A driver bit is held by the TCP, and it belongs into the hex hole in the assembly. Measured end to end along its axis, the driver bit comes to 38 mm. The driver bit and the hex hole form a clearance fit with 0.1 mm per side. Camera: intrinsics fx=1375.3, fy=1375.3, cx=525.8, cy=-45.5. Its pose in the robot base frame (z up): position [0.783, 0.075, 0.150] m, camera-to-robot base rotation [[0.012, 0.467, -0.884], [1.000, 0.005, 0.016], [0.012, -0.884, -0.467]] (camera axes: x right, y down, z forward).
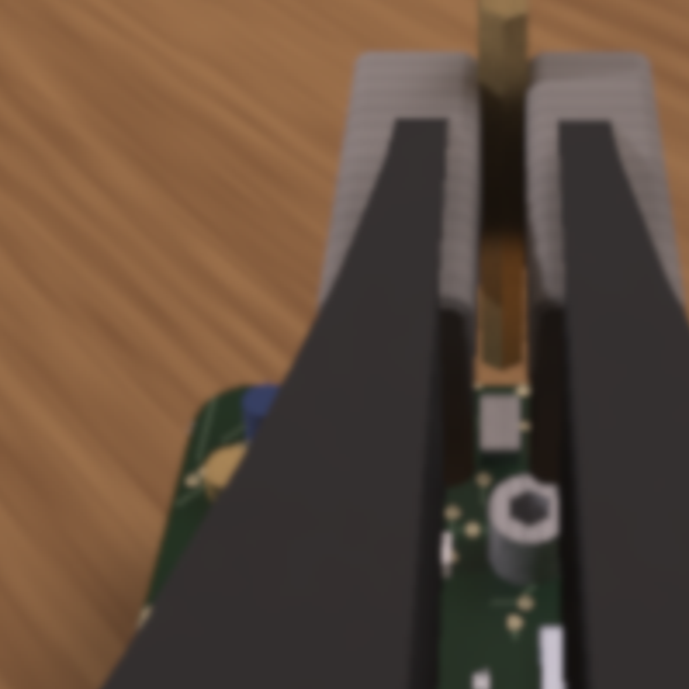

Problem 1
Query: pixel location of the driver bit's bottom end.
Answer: [502, 355]
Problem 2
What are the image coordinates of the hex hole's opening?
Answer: [529, 508]
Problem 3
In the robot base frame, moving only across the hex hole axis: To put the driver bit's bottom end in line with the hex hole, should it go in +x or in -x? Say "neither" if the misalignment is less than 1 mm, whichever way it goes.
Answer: -x
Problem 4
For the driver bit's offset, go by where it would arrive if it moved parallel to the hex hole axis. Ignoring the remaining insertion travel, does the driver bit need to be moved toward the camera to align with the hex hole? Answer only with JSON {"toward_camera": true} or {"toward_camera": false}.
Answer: {"toward_camera": false}
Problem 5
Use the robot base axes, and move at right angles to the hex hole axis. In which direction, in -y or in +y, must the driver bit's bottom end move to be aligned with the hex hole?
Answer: +y
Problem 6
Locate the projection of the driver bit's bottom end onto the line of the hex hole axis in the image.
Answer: [532, 344]
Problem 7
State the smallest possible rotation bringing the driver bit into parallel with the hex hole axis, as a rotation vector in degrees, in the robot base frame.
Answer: [0, -2, 0]
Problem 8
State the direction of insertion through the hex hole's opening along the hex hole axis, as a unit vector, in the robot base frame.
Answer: [0.00, 0.00, -1.00]
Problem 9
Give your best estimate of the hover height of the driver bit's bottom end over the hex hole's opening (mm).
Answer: 22 mm
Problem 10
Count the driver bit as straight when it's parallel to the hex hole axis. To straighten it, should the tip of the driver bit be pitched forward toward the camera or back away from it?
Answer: The tip should be pitched forward toward the camera.
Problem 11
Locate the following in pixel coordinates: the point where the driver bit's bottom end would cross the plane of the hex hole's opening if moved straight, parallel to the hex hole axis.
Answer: [501, 520]
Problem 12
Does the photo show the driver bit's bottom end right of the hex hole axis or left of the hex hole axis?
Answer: left
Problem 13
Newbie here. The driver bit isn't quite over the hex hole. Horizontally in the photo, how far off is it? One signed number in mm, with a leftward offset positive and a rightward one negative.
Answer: +3 mm
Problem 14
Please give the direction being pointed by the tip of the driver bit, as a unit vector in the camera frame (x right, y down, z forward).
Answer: [-0.01, 0.87, 0.50]
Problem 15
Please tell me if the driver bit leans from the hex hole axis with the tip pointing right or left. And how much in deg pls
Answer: 0 degrees
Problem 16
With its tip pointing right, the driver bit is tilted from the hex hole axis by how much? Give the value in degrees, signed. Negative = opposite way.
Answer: 0
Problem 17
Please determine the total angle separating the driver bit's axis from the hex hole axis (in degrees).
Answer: 2 degrees
